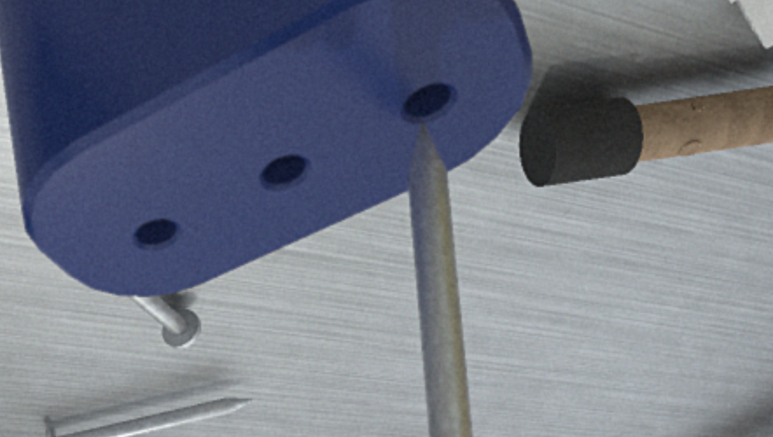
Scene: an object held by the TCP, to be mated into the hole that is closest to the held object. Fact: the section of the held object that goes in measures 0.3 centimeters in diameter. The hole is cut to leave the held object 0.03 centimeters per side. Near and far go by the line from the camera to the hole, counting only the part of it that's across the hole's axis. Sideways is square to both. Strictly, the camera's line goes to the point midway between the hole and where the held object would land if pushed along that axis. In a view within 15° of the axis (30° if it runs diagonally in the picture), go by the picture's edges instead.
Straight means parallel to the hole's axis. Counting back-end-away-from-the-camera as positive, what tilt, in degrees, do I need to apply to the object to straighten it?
-7.3 degrees

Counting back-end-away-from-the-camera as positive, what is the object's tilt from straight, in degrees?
7.3 degrees

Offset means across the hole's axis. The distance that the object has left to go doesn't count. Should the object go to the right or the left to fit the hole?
It should go to the right.

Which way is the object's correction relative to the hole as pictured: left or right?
Right

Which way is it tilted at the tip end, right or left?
right

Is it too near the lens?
No
